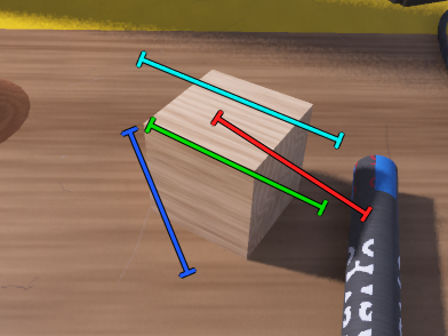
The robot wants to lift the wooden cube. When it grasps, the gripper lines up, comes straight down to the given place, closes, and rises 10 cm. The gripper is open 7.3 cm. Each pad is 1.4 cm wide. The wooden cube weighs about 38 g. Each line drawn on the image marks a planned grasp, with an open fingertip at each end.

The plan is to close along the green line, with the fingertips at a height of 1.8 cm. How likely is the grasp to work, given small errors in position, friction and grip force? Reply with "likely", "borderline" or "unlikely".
likely
